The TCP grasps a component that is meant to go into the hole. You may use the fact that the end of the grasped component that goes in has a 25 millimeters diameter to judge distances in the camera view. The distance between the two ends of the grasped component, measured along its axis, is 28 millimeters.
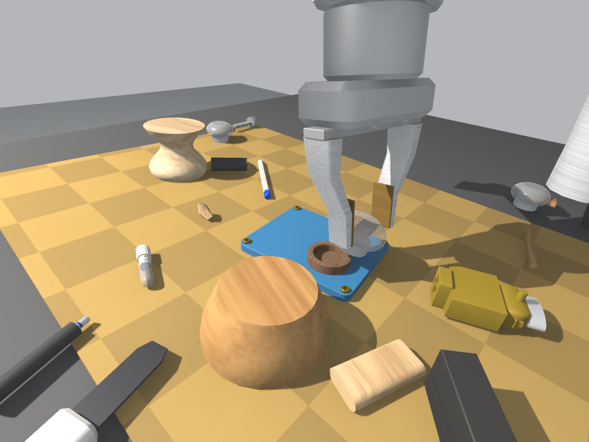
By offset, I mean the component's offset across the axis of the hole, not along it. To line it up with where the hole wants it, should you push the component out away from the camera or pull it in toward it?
Pull in
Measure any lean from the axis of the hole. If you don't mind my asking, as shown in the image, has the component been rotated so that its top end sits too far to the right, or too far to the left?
Its top end sits 15° too far to the right.
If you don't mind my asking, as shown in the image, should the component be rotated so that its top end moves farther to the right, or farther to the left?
Its top end should move 15° farther to the left.
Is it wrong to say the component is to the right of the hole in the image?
No
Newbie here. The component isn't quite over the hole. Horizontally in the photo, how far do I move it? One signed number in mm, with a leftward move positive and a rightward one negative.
+16.4 mm
